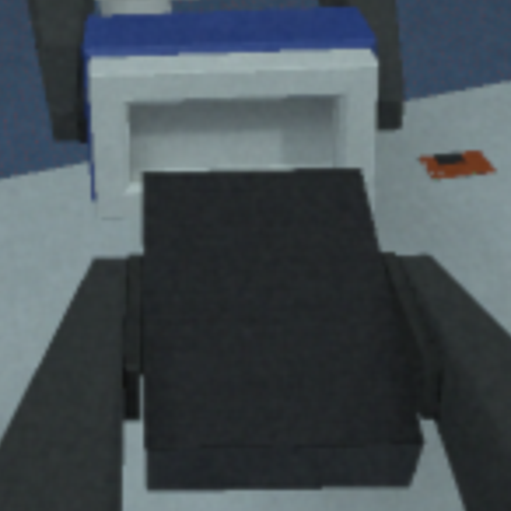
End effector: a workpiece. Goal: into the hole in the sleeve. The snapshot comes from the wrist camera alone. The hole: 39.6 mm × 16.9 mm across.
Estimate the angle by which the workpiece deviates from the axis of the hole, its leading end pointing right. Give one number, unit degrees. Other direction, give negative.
4
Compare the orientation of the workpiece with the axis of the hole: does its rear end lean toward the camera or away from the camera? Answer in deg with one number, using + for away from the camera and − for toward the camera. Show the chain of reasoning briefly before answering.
If it were straight, the workpiece would be seen about 30° from end-on
It's seen about 51° from end-on
Its rear end leans 51 - 30 = 21° away from the camera, so its leading end points toward the camera
So: 21
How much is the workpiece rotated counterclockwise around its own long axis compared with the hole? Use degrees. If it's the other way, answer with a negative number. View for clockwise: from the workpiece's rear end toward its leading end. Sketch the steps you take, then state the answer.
Across its leading end, its midline runs from x=142, y=195 to x=356, y=191
Matched to the hole, that would run from x=142, y=196 to x=357, y=190
So it's rolled about 1° clockwise
So: -1
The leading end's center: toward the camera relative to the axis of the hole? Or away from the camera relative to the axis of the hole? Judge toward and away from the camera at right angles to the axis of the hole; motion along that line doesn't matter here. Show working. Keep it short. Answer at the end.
Leading end at x=249, y=193, hole at x=234, y=144
Gap along the axis ≈ 26.1 mm
Pushed straight in, it lands at x=235, y=122
Its miss has a component of 21.2 px toward the camera
Scale that way ≈ 4.83 px/mm
Offset = 21.2 / 4.83 = 4.4 mm
So: toward
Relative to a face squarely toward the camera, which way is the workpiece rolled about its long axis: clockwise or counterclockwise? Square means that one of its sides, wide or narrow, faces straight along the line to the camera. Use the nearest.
clockwise
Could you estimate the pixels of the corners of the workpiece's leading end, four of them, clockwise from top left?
x=142, y=171, x=361, y=166, x=352, y=214, x=143, y=218
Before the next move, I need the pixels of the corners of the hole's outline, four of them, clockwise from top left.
x=126, y=106, x=341, y=99, x=338, y=180, x=130, y=187
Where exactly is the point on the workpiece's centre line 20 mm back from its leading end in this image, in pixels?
x=262, y=301
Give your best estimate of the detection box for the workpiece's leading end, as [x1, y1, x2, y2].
[142, 166, 361, 218]
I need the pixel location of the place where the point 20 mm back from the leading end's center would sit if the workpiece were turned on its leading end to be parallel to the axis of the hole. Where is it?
x=264, y=264
